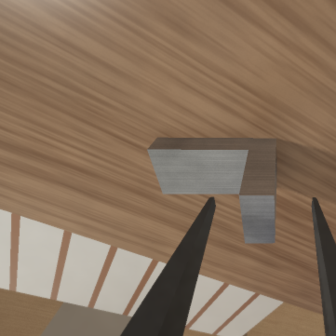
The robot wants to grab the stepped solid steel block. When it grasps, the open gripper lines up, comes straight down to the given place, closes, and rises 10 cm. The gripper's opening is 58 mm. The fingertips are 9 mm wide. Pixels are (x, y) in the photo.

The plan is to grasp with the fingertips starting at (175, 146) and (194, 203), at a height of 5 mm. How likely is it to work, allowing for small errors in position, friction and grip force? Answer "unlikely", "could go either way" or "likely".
unlikely
